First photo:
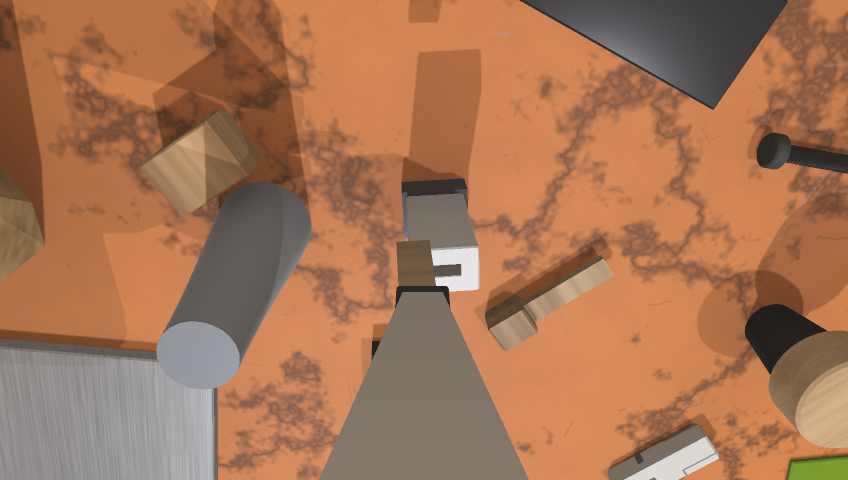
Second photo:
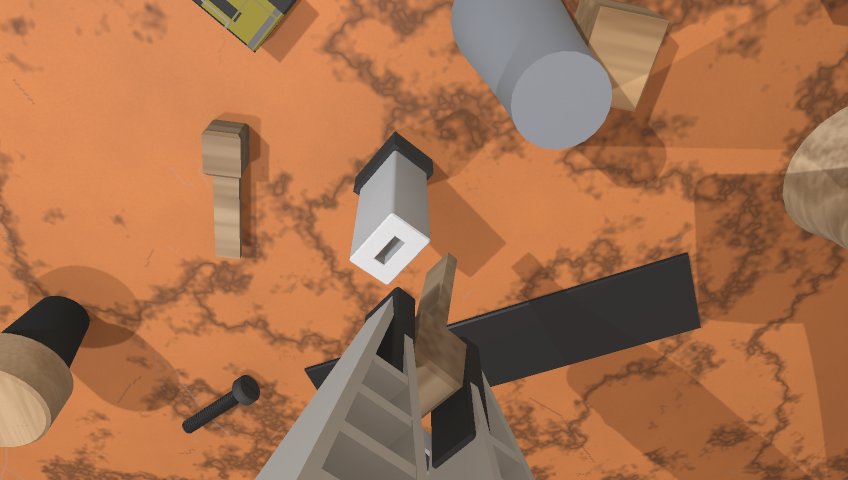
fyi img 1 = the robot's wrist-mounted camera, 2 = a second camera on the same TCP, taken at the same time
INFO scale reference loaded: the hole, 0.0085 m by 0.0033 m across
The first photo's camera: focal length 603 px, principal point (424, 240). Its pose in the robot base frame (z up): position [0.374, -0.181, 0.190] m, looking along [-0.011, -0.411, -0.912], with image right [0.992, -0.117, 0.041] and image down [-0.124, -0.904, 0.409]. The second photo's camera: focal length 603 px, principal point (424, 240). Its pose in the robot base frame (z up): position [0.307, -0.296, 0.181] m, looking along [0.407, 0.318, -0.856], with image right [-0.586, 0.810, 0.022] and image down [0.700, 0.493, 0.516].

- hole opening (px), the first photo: (444, 270)
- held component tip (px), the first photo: (413, 245)
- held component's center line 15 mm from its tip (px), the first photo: (416, 283)
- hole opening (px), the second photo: (389, 251)
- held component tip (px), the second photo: (441, 266)
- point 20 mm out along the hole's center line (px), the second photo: (387, 298)
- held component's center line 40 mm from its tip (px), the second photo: (421, 366)
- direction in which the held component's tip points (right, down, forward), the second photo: [0.12, -0.43, 0.89]
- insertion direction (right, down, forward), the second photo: [-0.02, -0.52, 0.86]
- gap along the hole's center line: 6 mm
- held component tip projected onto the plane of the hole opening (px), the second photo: (440, 253)
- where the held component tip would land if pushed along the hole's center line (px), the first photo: (412, 235)
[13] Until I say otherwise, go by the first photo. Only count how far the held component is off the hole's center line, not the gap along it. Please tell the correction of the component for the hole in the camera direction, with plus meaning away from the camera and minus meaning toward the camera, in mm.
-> +11 mm
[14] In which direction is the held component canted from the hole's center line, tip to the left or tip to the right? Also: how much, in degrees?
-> left, 1 degree
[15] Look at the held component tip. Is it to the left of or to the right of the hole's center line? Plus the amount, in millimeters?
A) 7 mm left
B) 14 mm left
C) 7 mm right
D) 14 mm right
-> A
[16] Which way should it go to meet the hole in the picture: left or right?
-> Right
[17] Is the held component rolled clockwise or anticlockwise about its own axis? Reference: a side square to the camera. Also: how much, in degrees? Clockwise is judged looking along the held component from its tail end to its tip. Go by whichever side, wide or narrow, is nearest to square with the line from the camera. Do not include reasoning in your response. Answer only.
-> clockwise, 3 degrees
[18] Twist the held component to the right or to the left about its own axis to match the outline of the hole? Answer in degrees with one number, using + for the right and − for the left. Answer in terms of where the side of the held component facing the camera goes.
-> -1
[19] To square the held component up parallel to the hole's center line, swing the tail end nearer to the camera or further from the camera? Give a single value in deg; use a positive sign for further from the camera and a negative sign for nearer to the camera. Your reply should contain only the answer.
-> -10
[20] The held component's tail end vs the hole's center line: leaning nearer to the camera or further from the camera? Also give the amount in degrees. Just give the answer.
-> further, 10 degrees
